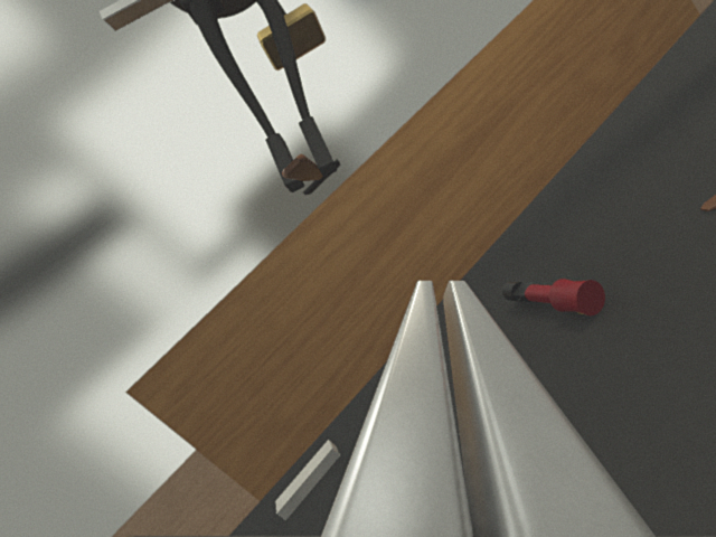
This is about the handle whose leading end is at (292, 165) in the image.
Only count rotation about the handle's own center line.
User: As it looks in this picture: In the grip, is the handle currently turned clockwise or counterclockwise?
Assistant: counterclockwise
